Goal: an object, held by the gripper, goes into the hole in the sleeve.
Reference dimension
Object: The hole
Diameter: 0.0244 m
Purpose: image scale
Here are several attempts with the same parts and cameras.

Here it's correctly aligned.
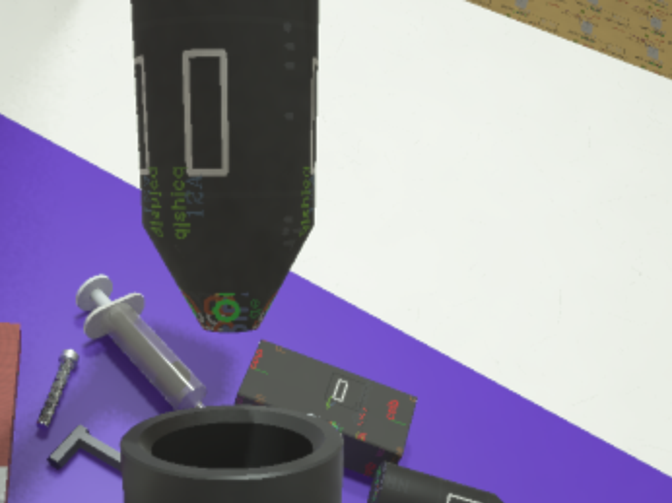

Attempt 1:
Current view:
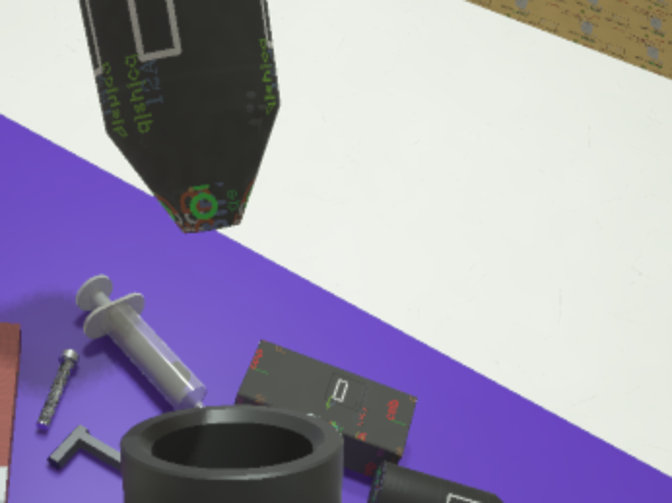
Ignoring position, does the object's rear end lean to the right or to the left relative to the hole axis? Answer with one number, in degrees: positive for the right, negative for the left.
-9

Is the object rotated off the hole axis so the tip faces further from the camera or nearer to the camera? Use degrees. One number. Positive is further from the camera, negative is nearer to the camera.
0

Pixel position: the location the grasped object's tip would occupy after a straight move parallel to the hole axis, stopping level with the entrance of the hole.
x=216, y=432

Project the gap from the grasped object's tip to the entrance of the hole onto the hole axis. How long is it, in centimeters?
3.0 cm

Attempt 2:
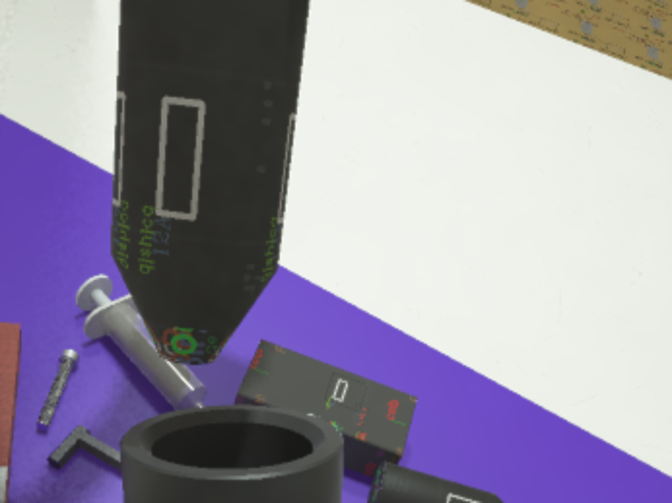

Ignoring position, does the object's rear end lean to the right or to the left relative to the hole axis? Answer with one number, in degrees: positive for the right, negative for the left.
+6

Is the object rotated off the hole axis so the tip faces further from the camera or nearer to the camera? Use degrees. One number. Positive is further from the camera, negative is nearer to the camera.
+2

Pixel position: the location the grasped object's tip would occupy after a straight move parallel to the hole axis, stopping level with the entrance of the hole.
x=190, y=432

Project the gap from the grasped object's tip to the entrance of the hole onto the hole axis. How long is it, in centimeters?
1.2 cm

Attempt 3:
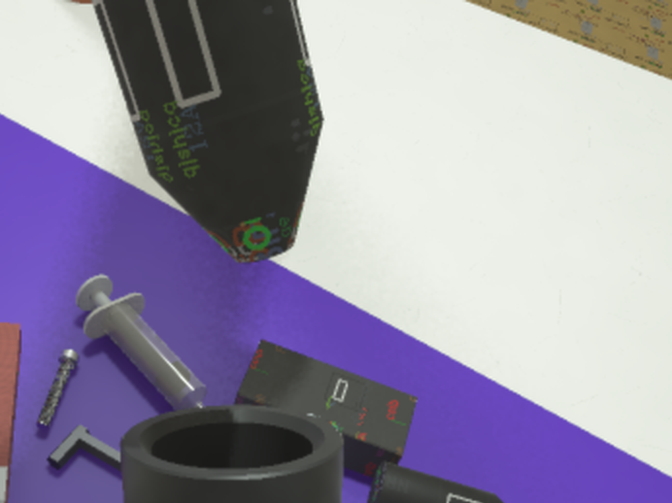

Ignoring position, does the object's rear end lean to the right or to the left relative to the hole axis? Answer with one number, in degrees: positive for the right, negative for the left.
-16

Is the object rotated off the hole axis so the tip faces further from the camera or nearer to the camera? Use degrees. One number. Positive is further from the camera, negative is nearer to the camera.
+6

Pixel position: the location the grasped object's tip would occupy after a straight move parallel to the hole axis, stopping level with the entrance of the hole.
x=265, y=438

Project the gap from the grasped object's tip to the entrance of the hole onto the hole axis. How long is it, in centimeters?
2.7 cm

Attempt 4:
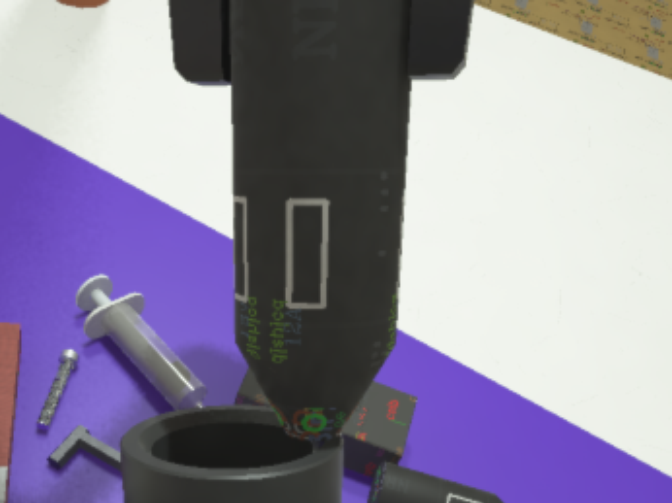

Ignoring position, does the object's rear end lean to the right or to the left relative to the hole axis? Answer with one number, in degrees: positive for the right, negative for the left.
0

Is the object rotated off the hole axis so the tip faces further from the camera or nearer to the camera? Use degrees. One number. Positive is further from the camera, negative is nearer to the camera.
0

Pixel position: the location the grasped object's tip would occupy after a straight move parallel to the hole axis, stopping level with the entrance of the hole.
x=312, y=432

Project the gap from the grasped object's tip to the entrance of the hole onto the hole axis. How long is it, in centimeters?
0.0 cm

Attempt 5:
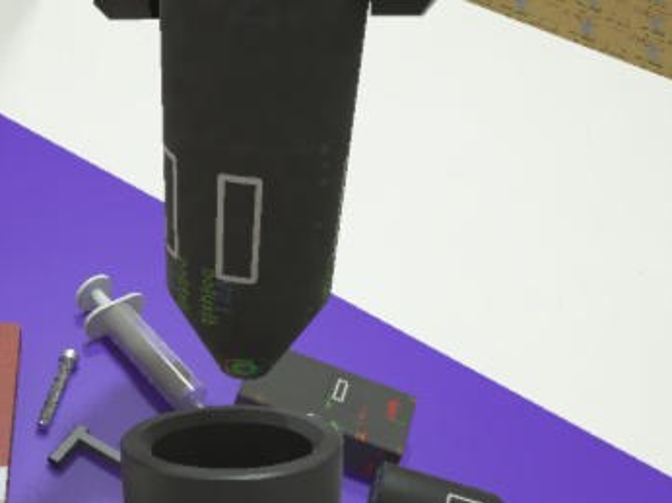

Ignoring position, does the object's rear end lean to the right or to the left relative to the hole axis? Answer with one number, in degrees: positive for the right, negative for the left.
+3

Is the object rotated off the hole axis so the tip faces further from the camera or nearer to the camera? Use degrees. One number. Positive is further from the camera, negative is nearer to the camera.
+22

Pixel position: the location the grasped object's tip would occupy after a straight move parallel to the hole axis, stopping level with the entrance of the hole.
x=245, y=422

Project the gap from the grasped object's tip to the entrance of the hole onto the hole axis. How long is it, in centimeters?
0.9 cm

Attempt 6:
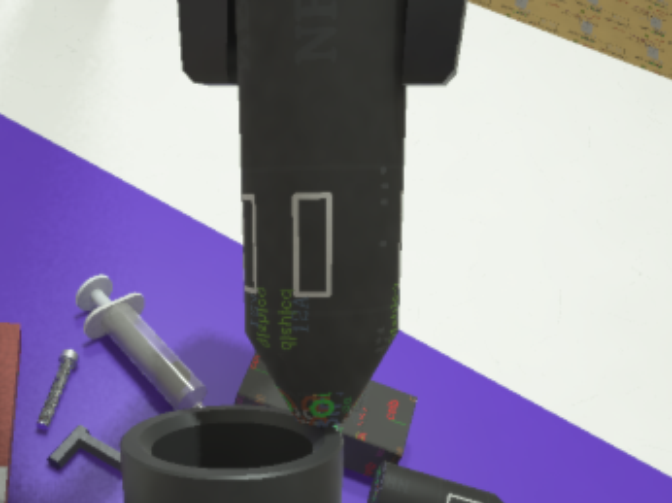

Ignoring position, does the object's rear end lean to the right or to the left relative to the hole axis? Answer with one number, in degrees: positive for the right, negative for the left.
-1

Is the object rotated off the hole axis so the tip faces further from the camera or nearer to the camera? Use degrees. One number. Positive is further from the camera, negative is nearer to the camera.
-2

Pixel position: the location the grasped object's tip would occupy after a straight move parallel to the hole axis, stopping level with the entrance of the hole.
x=321, y=420

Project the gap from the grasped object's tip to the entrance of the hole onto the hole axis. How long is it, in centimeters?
0.0 cm

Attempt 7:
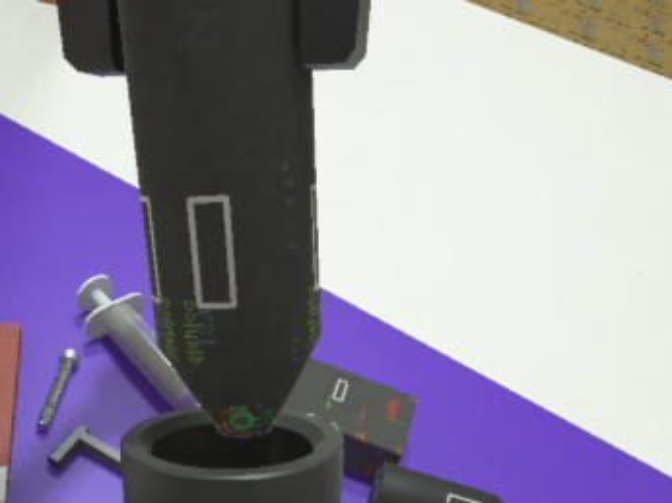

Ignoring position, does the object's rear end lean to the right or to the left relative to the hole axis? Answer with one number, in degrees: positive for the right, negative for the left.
-3

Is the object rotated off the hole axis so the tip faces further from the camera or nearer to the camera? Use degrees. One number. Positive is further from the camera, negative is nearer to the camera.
+2

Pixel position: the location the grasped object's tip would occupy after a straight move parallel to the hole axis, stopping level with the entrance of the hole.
x=245, y=436

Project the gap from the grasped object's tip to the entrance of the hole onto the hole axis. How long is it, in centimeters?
0.1 cm
